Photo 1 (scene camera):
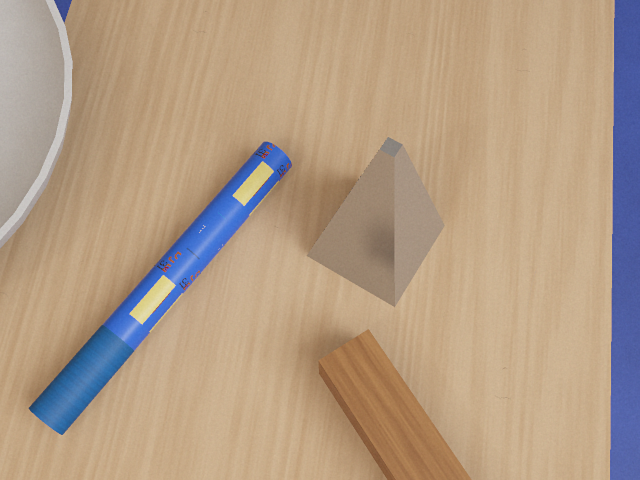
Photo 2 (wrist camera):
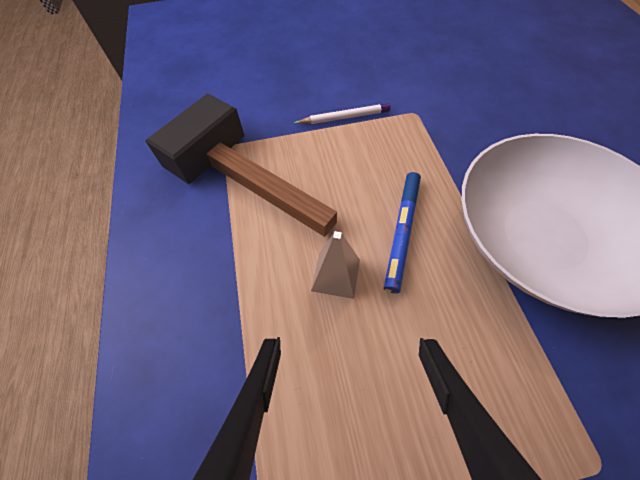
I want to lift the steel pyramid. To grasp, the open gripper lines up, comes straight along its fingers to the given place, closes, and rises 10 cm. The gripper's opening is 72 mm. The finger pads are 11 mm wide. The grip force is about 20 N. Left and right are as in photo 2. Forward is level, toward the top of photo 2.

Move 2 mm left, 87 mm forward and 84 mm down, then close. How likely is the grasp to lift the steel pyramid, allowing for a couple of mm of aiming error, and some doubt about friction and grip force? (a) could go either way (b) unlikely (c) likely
a

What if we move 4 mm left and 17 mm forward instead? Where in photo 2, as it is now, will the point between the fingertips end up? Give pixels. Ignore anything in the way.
[340, 314]

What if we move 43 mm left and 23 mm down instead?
[273, 354]

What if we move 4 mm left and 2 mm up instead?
[342, 345]

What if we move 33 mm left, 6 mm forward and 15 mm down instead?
[290, 340]
